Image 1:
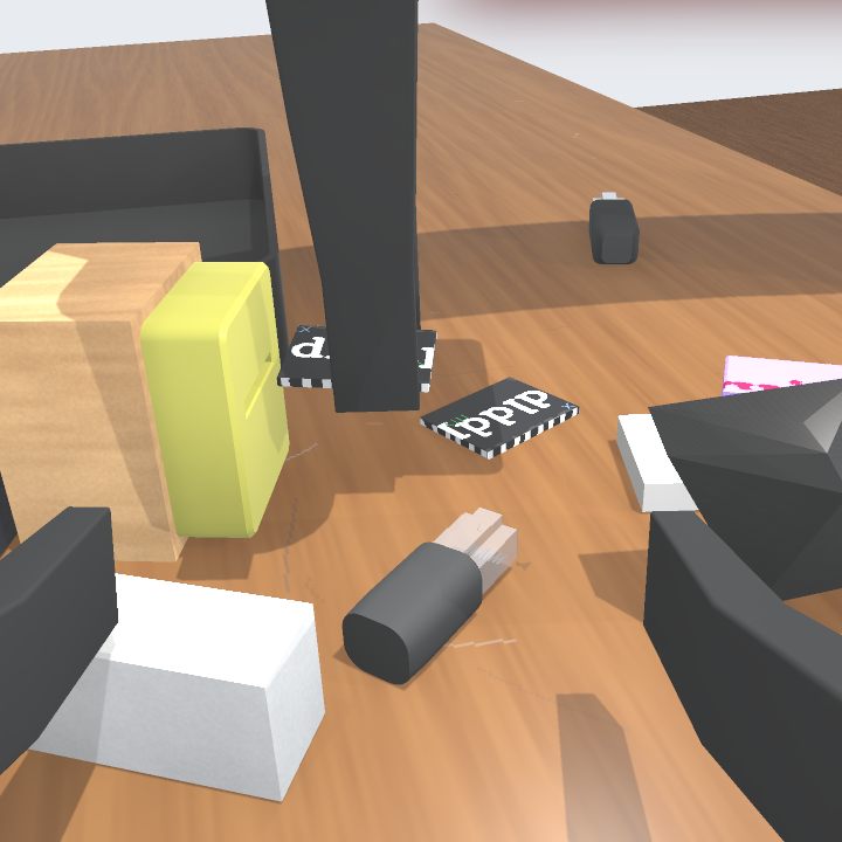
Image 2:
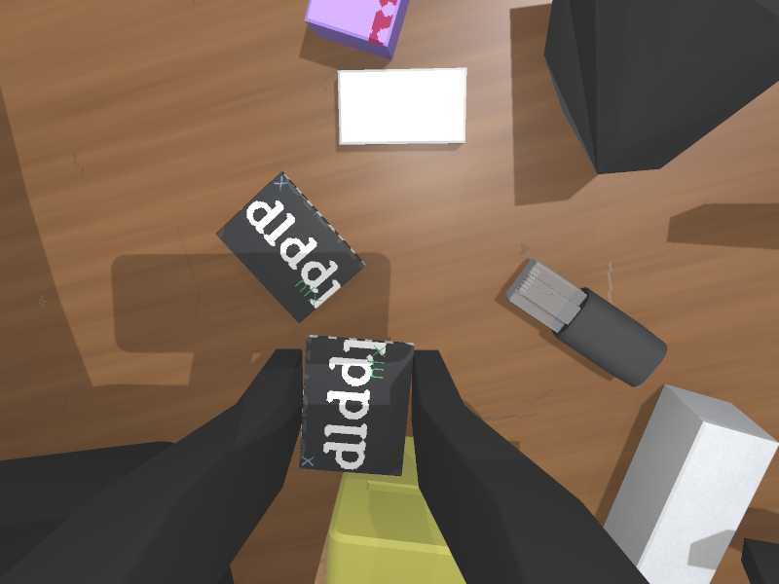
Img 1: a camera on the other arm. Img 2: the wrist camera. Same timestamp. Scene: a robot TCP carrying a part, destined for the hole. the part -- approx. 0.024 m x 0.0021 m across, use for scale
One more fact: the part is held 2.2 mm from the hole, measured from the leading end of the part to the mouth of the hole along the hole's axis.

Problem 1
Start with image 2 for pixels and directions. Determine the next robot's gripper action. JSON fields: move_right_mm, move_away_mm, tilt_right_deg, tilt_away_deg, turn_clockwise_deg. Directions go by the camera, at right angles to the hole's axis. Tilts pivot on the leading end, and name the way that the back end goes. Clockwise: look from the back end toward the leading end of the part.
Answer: {"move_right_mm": 17.0, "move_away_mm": -2.0, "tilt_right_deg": 0, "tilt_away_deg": -2, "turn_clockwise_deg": 4}
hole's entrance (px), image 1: (260, 381)
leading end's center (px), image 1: (287, 354)
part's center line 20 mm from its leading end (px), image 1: (378, 357)
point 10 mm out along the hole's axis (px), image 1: (308, 381)
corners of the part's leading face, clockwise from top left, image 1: (297, 325), (298, 333), (277, 386), (276, 377)
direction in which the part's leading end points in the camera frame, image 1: [-1.00, -0.04, 0.07]
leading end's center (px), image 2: (350, 470)
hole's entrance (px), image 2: (421, 490)
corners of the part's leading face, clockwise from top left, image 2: (300, 464), (401, 472), (401, 476), (298, 468)
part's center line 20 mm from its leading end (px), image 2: (356, 390)
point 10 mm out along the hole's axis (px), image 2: (426, 452)
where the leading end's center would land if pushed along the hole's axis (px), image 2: (350, 478)
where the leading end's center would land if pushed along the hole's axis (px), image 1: (278, 354)
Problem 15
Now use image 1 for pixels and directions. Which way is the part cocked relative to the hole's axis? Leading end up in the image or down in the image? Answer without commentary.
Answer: up
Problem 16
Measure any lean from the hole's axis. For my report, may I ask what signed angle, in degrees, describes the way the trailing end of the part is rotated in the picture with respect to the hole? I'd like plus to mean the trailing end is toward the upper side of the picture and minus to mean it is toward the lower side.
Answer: -2°
